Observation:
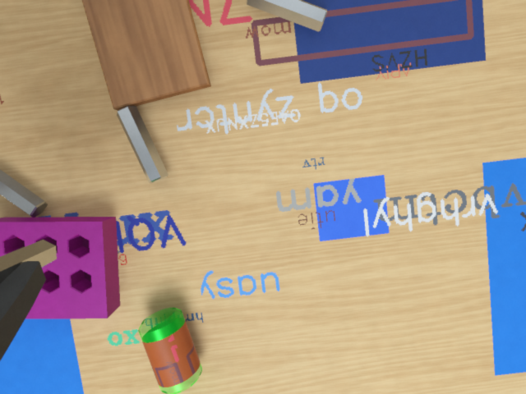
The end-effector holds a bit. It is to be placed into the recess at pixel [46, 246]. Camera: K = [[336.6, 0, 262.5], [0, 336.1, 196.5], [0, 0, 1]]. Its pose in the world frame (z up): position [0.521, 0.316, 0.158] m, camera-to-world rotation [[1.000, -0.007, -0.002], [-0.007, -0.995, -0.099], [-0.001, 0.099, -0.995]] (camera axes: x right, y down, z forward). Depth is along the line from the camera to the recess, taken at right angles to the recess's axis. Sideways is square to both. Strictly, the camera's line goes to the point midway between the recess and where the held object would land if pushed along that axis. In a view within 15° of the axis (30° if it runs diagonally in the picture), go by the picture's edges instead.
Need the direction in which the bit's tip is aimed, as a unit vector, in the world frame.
[-0.08, 0.00, -1.00]

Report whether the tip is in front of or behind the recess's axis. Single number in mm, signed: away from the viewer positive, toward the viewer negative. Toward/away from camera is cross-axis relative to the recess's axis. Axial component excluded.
-15.7

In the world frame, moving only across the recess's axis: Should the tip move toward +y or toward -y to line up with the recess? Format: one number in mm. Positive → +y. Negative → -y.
-3.9

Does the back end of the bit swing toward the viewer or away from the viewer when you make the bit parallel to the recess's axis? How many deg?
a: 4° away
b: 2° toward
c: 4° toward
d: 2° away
a

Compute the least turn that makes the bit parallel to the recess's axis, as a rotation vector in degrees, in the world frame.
[0, -5, 0]

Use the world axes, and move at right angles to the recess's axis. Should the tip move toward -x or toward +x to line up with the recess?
-x
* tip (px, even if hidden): [44, 252]
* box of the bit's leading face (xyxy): [34, 241, 55, 262]
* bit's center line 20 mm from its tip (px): [8, 269]
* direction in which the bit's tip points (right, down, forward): [-0.08, -0.10, 0.99]
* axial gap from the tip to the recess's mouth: 24.1 mm
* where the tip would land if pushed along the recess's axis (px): [80, 237]
